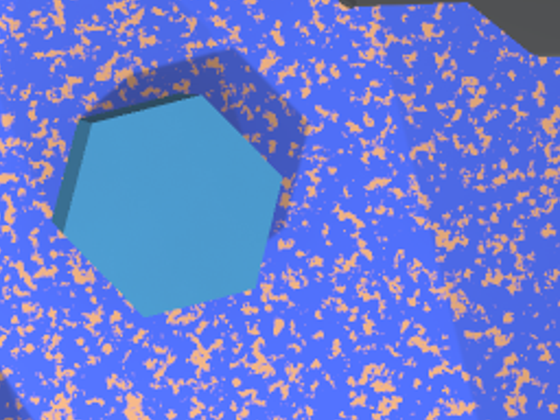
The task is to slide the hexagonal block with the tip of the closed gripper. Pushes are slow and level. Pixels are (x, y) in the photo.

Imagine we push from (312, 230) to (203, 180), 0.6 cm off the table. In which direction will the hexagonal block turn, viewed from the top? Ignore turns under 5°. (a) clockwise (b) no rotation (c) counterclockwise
c
